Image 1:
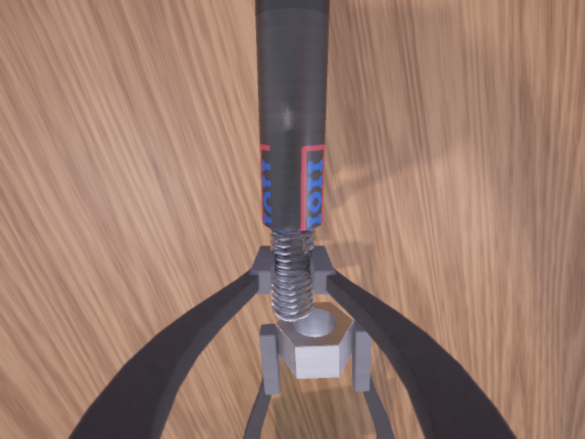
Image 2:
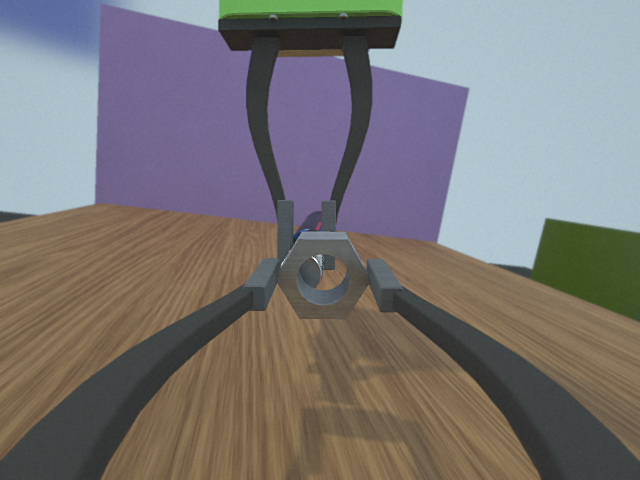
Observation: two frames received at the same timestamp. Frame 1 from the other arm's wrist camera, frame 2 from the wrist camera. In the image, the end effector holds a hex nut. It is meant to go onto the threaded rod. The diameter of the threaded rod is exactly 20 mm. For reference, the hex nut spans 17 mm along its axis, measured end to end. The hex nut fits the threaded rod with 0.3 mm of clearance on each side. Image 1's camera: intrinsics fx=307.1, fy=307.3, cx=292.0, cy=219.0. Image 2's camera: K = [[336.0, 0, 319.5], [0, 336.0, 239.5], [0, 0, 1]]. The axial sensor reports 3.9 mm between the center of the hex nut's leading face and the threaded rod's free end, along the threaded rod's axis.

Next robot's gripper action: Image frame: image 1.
Swing the hex nut's tail end 2.8° left, pivoting on its leading end. Shift the hex nut 10.5 mm left and 3.6 mm farther from the camera. Then slide it straight on.
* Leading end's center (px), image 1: (314, 321)
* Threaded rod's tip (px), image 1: (292, 309)
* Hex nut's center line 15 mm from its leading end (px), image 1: (315, 347)
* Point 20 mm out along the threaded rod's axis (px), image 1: (292, 344)
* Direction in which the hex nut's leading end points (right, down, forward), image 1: [-0.05, -0.95, -0.32]
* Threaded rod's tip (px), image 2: (300, 273)
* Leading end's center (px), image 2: (323, 267)
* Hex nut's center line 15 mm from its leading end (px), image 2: (323, 278)
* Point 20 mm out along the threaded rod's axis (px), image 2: (294, 288)
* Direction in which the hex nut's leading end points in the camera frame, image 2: [0.01, -0.20, 0.98]
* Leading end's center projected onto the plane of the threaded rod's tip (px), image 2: (323, 265)
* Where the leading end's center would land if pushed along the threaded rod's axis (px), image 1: (314, 314)
